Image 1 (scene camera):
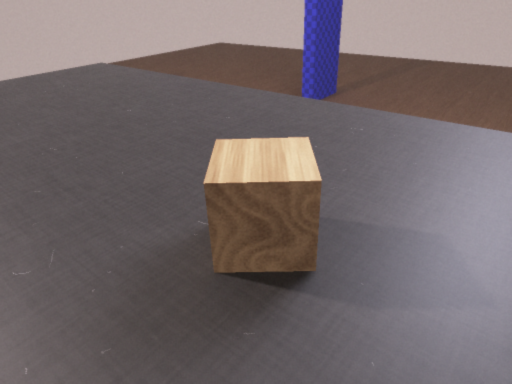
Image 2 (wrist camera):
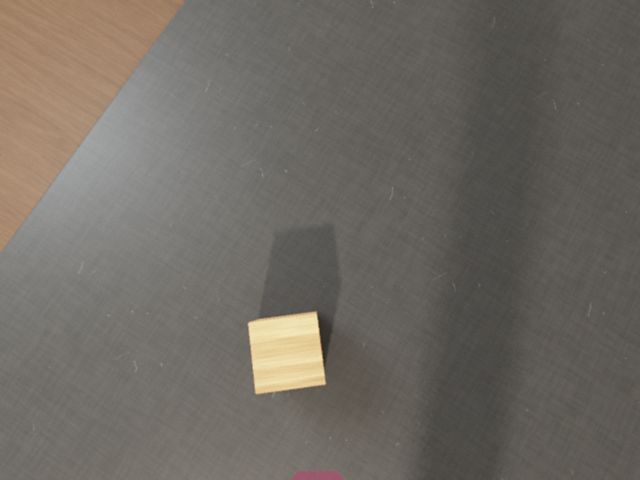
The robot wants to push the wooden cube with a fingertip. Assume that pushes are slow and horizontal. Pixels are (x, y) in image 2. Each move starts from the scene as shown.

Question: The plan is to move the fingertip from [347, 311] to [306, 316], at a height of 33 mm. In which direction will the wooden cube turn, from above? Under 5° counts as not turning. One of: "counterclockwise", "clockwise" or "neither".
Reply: counterclockwise

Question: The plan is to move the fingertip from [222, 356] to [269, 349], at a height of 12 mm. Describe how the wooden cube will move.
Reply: It slides along with almost no turn.

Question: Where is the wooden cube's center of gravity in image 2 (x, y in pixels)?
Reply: [288, 348]

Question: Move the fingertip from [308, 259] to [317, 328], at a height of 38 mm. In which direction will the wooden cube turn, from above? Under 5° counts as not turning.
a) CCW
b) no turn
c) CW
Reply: c

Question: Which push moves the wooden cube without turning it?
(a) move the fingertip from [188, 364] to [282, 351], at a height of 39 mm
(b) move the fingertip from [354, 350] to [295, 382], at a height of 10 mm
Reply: (a)
